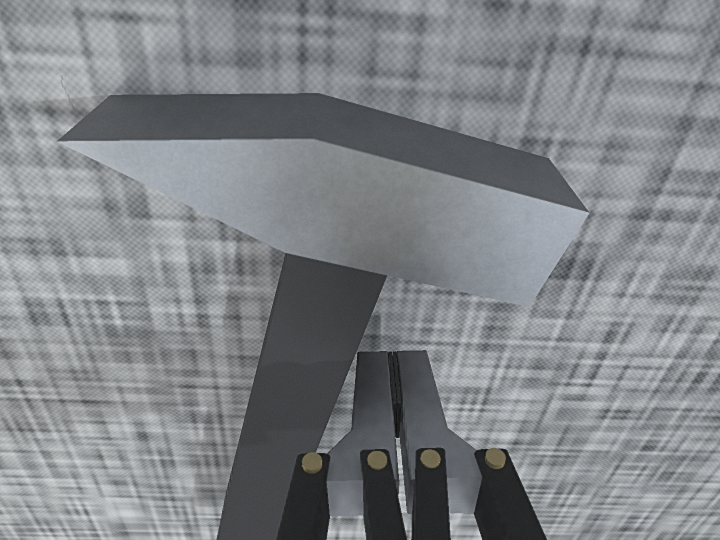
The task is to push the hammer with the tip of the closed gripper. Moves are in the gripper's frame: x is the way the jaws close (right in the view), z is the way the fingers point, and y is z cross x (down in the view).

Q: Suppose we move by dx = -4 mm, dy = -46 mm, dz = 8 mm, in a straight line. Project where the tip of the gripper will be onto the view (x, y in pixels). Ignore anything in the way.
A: (376, 225)

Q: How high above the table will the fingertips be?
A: 10 mm

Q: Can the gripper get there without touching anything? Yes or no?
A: No

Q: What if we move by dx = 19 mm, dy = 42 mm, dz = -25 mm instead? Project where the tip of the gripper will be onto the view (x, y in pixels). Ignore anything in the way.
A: (455, 521)

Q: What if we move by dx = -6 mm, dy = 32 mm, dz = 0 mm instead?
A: (372, 435)

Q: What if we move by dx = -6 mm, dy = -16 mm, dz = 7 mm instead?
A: (370, 315)
